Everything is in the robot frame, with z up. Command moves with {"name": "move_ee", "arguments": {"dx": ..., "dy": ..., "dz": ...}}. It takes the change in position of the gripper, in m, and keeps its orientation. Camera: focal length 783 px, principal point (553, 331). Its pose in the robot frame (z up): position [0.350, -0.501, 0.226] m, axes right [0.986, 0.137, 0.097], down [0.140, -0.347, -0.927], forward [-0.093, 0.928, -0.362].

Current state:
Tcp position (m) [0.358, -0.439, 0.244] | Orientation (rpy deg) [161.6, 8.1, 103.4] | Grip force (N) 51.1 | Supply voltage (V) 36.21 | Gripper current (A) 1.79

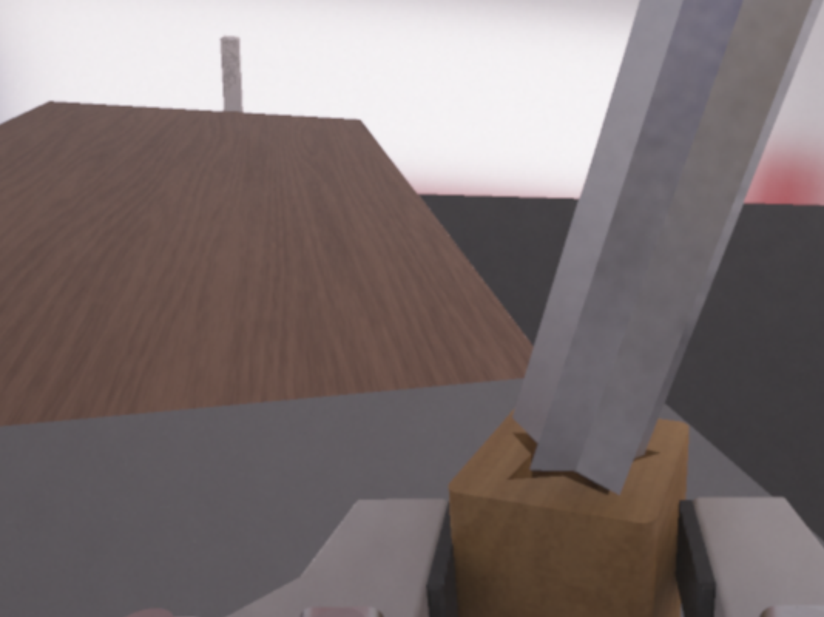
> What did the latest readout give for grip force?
51.1 N
